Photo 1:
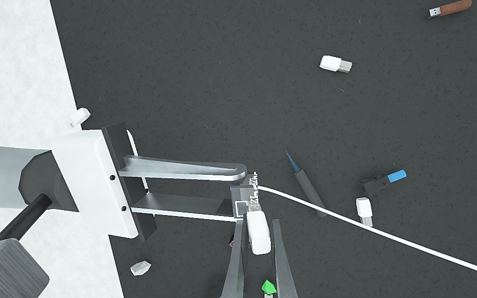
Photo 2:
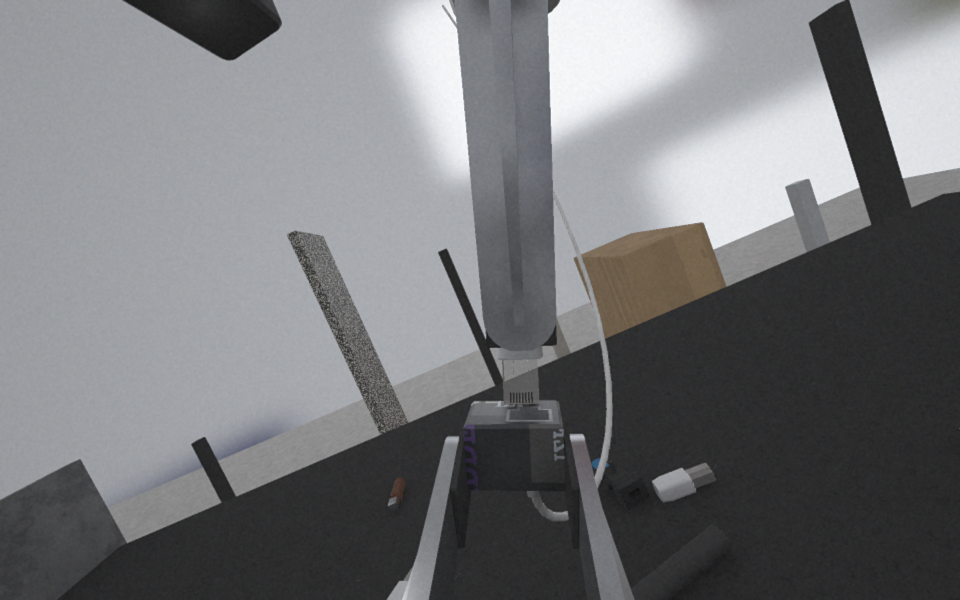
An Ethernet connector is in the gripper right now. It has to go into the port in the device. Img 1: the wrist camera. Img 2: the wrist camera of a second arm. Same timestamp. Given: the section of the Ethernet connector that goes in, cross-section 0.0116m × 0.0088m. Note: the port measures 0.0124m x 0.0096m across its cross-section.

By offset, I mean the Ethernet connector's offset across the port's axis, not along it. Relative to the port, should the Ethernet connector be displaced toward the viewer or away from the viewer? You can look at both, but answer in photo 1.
Away from the viewer
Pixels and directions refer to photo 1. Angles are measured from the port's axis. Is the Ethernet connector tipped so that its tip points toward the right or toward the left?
Its tip points toward the left.
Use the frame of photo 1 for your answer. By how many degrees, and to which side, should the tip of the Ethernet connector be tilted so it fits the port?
9.0° to the right
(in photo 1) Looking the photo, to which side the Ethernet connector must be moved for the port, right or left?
Left
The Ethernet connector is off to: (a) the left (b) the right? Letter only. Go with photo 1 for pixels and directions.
b
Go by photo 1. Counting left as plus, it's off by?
-7.9 mm
